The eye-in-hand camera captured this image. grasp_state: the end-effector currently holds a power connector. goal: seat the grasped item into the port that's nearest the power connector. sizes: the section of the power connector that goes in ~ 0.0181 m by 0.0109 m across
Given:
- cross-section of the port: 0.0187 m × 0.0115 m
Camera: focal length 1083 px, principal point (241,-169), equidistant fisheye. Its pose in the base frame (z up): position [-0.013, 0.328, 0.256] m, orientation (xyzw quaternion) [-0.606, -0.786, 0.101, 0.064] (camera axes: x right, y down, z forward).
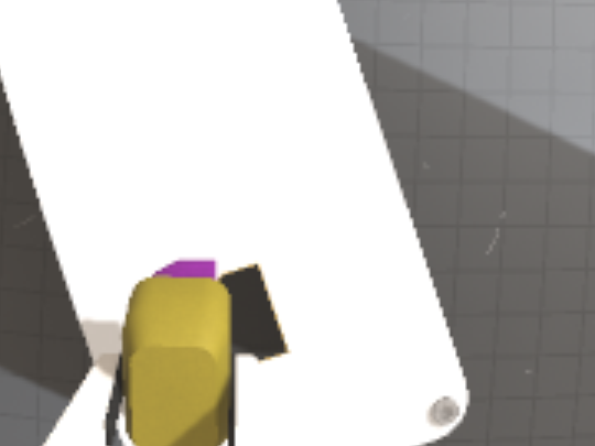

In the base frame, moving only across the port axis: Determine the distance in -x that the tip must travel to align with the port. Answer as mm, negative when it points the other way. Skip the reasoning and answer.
-3.5
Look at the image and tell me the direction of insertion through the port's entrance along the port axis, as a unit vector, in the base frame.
[0.00, 0.00, -1.00]
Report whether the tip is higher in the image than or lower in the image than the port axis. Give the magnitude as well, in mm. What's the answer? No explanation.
higher, 6.3 mm
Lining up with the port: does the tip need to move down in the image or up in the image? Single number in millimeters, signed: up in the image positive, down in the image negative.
-6.3
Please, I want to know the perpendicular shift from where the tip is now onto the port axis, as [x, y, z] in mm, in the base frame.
[3.5, 11.1, 0.0]
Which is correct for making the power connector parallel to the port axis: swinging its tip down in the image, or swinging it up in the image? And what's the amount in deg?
down, 13.7°
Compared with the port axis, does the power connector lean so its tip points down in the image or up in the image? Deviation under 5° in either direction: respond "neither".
up
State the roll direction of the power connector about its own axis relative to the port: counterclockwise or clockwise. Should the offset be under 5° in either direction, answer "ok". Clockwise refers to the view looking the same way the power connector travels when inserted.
clockwise
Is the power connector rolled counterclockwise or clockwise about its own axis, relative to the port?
clockwise
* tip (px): (185,305)
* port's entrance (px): (244,317)
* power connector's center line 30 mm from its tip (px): (175,388)
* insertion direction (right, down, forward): [0.02, 0.24, 0.97]
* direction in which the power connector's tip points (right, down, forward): [0.00, 0.00, 1.00]
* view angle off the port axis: 12.1°
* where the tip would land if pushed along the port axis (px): (193,285)
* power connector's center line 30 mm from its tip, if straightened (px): (171,344)
